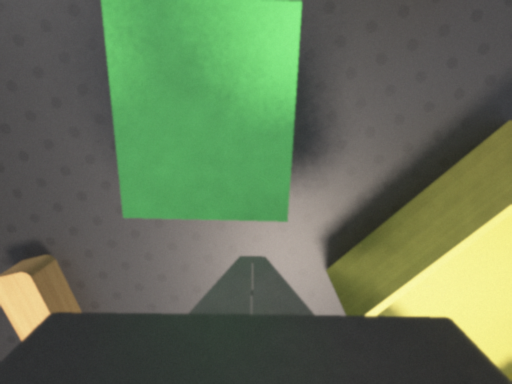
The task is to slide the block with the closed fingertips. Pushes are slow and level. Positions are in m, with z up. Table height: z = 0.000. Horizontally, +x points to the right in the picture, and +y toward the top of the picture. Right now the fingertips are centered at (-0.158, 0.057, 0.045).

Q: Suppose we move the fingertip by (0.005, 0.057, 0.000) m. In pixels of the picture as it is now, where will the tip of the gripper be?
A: (263, 152)

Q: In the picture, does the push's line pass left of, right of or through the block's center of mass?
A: Right of it

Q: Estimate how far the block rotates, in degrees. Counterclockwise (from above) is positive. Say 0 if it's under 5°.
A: 15

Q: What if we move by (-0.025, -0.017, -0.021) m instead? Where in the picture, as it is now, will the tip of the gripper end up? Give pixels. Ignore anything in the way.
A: (210, 272)

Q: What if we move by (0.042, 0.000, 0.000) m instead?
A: (334, 264)

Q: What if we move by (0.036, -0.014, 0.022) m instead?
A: (331, 316)

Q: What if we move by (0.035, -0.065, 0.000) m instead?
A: (313, 365)

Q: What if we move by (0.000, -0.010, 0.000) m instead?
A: (252, 281)

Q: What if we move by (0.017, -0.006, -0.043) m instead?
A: (278, 239)

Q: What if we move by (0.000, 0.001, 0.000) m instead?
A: (252, 261)
